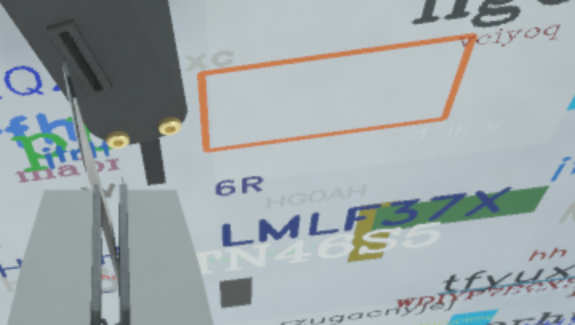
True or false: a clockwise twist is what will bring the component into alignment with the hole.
False
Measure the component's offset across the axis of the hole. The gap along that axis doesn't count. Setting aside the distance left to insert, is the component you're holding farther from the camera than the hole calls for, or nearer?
Nearer
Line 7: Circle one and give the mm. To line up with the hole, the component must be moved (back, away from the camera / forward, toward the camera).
Back, away from the camera, 1.1 mm
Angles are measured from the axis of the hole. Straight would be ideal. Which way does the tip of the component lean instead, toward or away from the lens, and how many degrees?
Away from the lens, 11°
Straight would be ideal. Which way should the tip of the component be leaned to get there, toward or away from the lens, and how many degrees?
Toward the lens, 11°
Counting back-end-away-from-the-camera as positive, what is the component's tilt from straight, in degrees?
-11 degrees
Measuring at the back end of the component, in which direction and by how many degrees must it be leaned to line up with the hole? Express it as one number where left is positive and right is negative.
+9°
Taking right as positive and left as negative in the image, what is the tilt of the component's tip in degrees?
-9°
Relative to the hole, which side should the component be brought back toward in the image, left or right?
Right
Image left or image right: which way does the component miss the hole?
Image left
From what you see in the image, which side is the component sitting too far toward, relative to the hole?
The left
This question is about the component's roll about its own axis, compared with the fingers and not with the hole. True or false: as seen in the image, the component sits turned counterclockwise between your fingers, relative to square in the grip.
True
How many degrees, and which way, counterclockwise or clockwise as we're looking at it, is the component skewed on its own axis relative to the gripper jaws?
6 degrees counterclockwise
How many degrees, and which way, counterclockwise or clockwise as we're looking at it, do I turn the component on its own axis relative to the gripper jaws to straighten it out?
6 degrees clockwise
